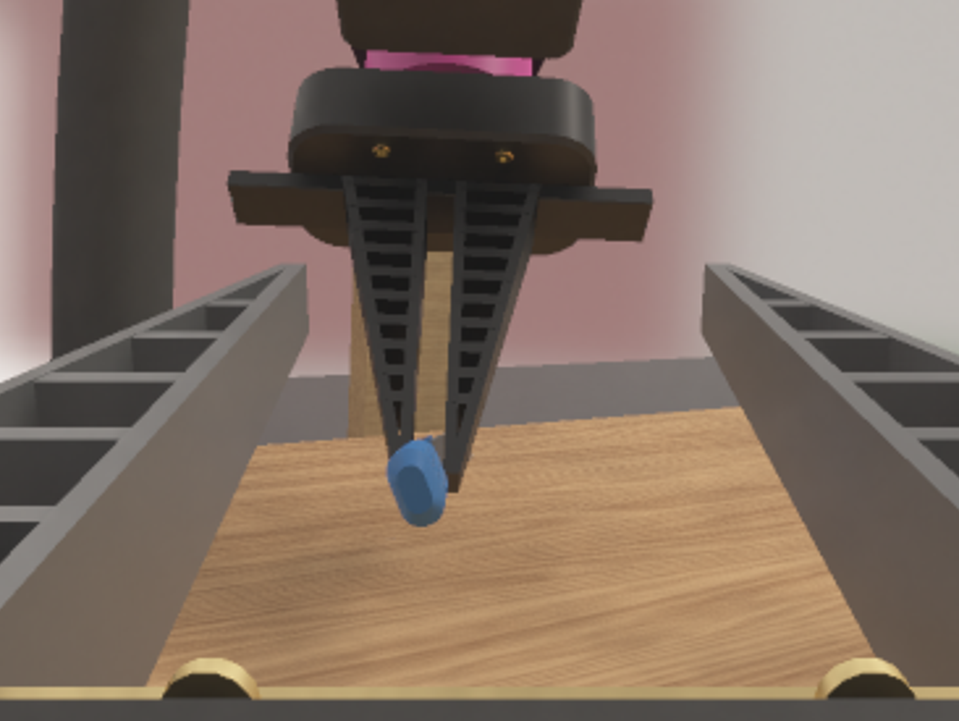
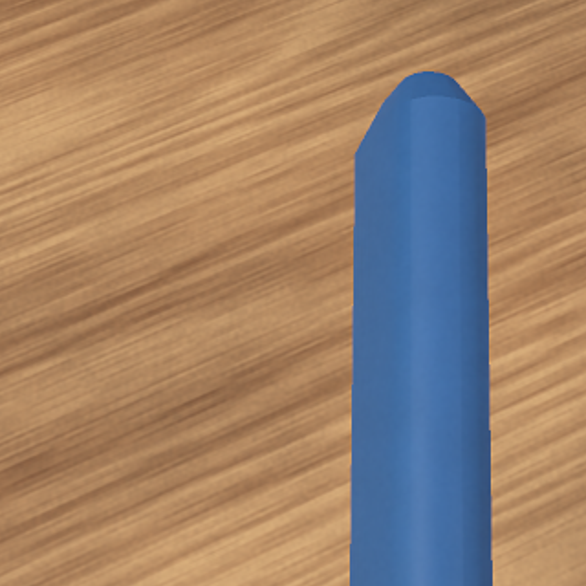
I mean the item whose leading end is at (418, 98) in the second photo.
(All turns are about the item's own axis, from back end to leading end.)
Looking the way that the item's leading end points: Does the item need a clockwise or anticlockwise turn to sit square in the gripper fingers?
anticlockwise
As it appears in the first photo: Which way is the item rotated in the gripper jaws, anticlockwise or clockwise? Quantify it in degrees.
anticlockwise, 24°
